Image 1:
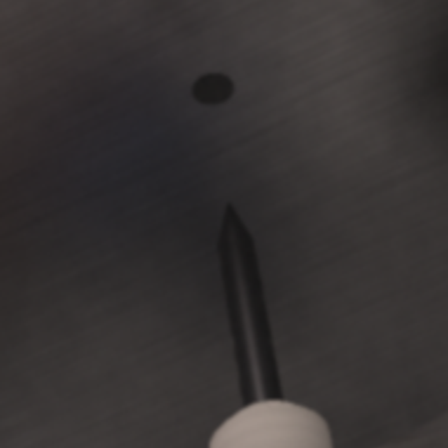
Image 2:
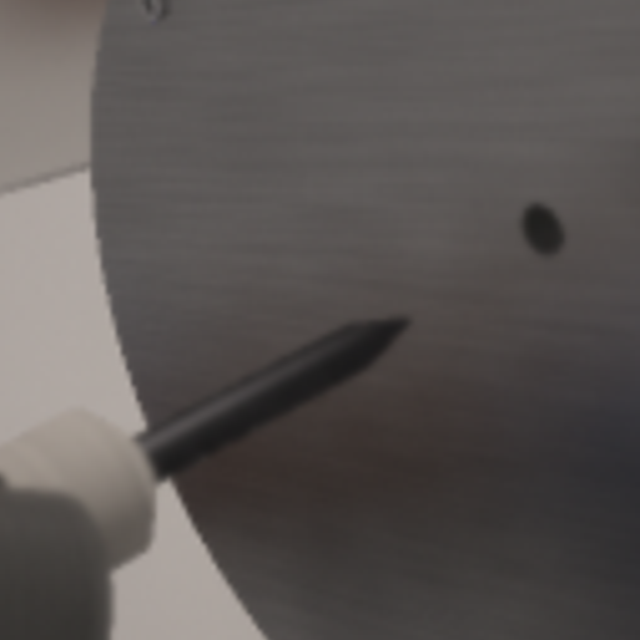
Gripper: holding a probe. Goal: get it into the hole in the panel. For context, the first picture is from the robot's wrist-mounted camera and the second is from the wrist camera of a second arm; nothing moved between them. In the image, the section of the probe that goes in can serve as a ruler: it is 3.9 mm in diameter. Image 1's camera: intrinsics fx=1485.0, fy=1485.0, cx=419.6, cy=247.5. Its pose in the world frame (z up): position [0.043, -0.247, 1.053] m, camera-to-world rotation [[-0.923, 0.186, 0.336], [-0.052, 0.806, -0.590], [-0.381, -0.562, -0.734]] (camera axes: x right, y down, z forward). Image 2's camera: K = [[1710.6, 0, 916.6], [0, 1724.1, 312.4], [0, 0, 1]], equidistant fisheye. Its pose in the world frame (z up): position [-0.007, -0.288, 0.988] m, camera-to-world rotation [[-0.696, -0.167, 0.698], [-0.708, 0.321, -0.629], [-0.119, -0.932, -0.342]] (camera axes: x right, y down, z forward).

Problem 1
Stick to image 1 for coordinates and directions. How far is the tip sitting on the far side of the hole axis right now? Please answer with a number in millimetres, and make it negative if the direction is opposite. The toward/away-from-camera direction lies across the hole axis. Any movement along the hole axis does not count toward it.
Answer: 3

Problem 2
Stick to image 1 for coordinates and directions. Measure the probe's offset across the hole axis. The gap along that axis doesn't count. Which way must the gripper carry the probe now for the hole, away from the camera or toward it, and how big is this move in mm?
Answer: Toward the camera, 3 mm.
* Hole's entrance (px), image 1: [213, 89]
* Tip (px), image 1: [228, 205]
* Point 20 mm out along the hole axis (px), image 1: [235, 215]
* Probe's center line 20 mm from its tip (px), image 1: [253, 348]
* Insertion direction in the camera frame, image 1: [-0.21, -0.72, 0.66]
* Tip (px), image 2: [408, 319]
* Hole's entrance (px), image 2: [542, 230]
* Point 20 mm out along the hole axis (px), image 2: [378, 313]
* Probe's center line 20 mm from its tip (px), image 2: [222, 418]
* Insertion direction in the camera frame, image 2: [0.49, -0.36, 0.80]
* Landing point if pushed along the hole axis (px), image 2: [535, 253]
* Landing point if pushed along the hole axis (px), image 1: [212, 106]
